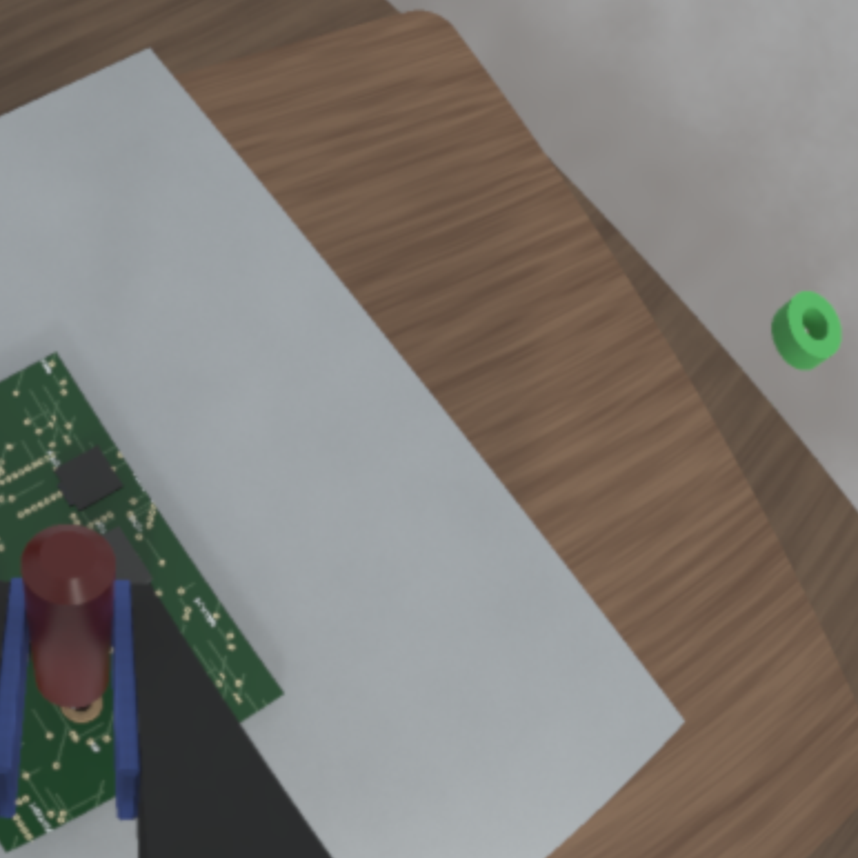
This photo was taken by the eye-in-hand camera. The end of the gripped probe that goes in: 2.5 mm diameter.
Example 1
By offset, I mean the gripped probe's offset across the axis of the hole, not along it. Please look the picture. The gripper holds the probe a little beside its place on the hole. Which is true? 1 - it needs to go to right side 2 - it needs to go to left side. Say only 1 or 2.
1

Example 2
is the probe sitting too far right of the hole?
no

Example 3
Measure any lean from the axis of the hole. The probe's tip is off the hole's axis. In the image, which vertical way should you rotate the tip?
Up

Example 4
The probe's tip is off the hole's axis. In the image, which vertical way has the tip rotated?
Down

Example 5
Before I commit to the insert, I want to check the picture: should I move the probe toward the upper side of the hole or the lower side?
Move it toward the upper side in the picture.

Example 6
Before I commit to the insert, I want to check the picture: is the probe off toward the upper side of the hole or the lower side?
It's off toward the lower side in the picture.
